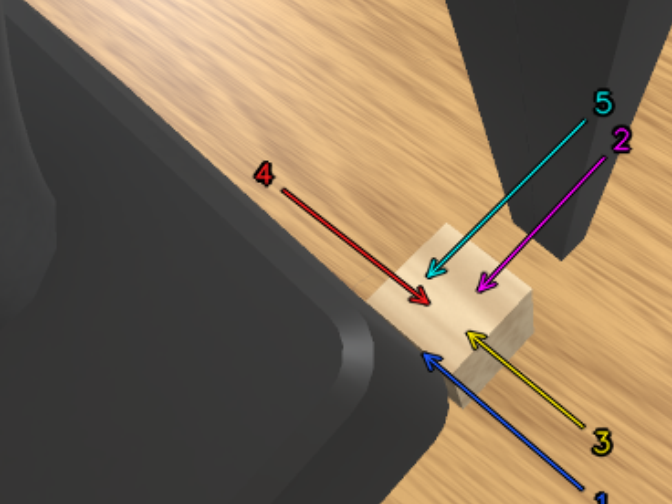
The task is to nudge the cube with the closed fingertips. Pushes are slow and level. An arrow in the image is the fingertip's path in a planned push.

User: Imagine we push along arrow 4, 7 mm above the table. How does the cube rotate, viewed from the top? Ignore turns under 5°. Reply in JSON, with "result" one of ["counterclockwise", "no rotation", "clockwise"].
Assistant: {"result": "no rotation"}
